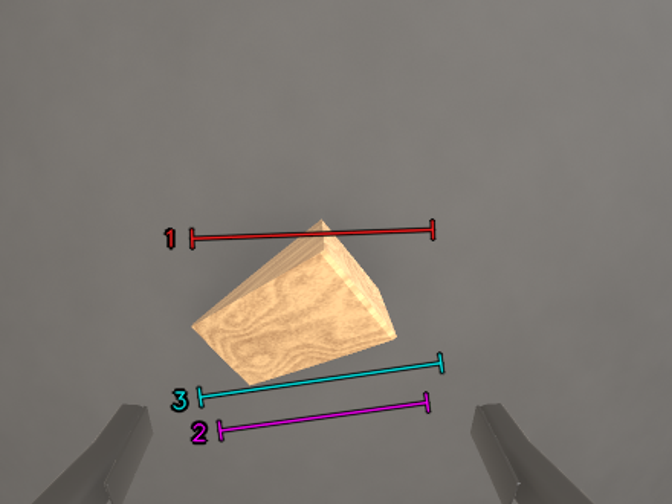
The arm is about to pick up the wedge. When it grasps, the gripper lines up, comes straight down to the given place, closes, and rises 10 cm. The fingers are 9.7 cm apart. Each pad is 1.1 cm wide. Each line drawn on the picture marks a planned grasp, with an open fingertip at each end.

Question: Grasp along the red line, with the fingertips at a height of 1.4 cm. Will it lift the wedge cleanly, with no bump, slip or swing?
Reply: No
